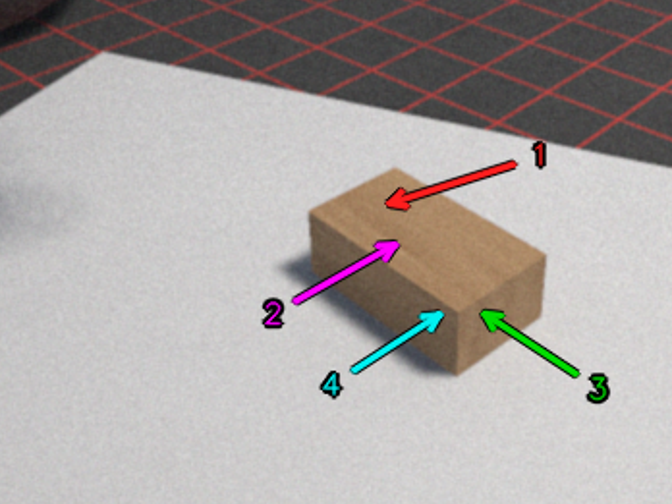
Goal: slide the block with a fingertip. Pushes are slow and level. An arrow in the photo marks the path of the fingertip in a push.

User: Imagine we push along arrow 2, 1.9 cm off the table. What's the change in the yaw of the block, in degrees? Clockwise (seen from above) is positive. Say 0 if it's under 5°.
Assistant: 16
